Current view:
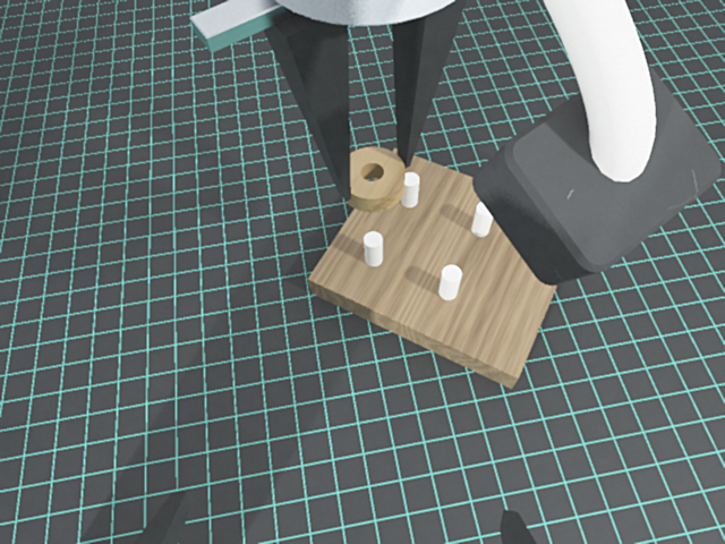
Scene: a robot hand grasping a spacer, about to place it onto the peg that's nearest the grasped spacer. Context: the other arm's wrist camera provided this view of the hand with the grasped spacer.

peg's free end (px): (373, 239)
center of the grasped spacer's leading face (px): (372, 186)
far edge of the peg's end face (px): (372, 231)
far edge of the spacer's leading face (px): (371, 162)
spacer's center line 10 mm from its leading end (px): (372, 174)
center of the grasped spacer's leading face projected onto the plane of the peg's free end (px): (374, 238)

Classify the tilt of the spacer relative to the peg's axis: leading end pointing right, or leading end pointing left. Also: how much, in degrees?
0 deg

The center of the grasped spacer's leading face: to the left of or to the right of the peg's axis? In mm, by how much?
0.9 mm right
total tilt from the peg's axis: 0 deg
